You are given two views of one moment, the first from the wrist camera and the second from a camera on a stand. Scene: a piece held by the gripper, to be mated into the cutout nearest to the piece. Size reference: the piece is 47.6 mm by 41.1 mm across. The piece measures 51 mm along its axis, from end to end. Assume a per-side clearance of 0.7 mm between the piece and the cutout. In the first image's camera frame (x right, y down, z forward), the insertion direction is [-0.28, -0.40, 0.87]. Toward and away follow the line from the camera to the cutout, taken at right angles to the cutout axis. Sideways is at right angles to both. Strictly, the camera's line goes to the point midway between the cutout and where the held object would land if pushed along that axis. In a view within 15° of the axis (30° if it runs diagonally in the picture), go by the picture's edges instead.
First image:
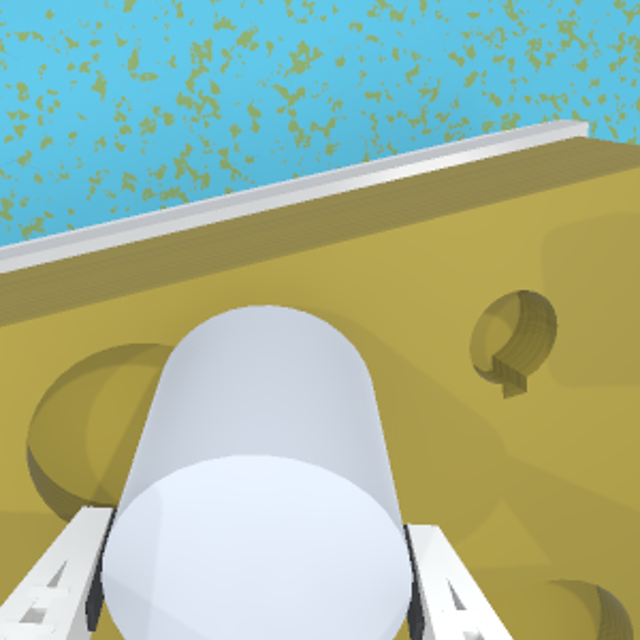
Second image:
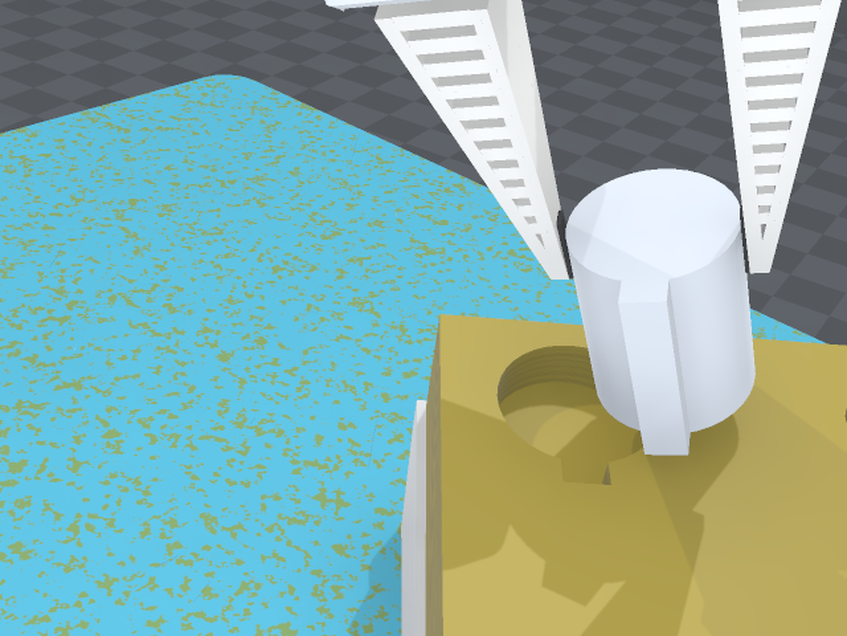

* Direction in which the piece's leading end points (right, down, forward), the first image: [0.03, -0.46, 0.89]
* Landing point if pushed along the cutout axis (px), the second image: (667, 396)
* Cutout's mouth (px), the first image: (139, 446)
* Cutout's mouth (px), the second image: (577, 401)
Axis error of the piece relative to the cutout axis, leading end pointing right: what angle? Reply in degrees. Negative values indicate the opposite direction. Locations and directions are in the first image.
18
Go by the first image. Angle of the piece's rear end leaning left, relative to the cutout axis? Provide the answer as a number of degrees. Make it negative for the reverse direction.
18
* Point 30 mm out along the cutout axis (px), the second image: (599, 316)
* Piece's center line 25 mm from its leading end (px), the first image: (261, 479)
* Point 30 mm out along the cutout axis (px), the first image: (168, 527)
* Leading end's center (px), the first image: (265, 407)
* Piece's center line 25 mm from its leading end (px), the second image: (664, 305)
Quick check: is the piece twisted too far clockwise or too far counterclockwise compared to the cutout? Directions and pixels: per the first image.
clockwise
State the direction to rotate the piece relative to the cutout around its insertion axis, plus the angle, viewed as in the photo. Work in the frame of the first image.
counterclockwise, 12°
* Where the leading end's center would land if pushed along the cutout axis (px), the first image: (253, 392)
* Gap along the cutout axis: 7.8 mm
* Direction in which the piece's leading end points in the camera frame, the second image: [0.22, 0.71, 0.66]
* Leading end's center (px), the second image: (674, 375)
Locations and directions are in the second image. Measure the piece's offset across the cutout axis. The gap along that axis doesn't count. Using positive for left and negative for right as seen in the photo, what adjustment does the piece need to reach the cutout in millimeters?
+21.9 mm
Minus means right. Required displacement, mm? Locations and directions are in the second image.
21.9 mm
